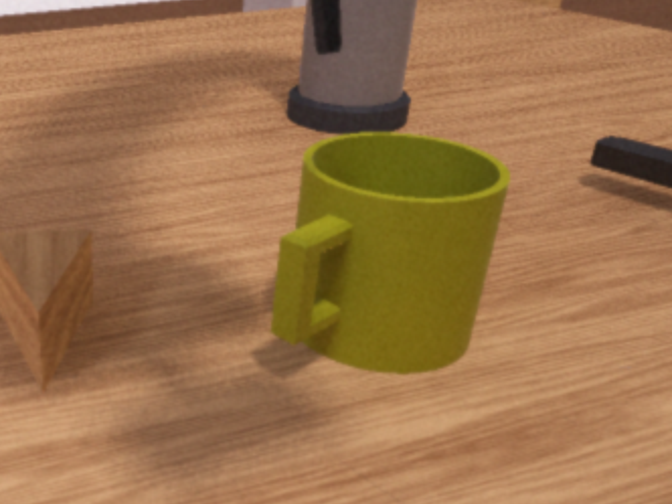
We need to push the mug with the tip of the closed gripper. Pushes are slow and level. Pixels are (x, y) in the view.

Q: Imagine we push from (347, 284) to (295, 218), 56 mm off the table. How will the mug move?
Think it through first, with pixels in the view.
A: In the view, it goes mostly up.
The center of mass is at (377, 264). Projected to the push's height, it's at (386, 212).
The push's line passes left of the center of mass.
Pushing up, left of the center of mass, turns it clockwise.
Answer: It slides, and turns clockwise by about 30° (seen from above).
